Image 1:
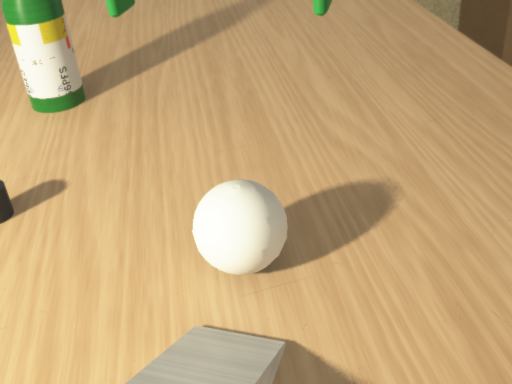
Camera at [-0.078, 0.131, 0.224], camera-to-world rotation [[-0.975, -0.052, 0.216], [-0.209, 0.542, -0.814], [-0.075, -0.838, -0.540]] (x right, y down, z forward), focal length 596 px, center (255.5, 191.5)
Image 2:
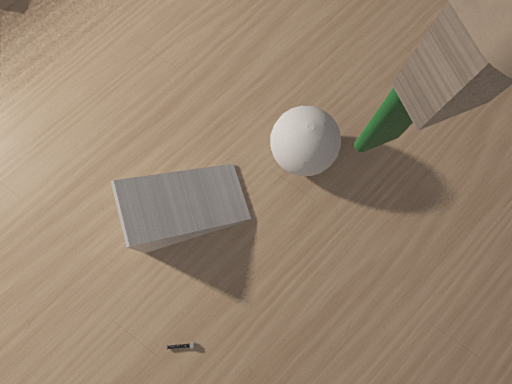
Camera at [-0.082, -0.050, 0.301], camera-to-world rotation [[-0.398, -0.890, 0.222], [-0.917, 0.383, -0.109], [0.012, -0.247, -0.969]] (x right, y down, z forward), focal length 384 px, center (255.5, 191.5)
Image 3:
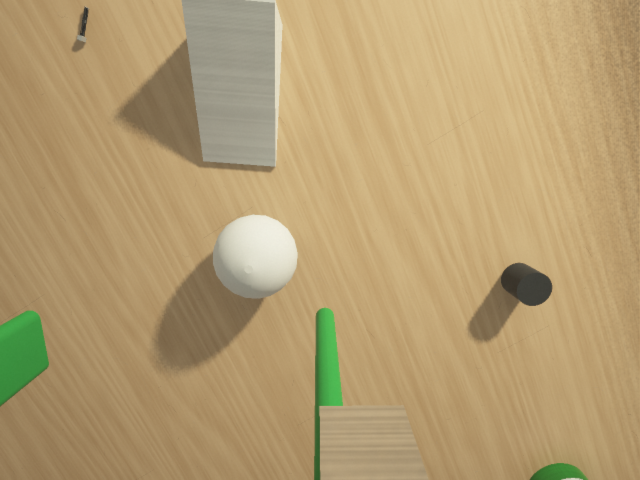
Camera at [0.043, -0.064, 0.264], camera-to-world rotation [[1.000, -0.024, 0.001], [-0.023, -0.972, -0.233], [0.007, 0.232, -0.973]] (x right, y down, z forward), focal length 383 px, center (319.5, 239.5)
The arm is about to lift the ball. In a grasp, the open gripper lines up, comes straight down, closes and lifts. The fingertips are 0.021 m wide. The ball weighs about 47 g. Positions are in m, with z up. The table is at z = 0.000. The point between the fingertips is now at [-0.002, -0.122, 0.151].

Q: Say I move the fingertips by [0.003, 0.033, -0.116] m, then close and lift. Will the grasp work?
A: No.
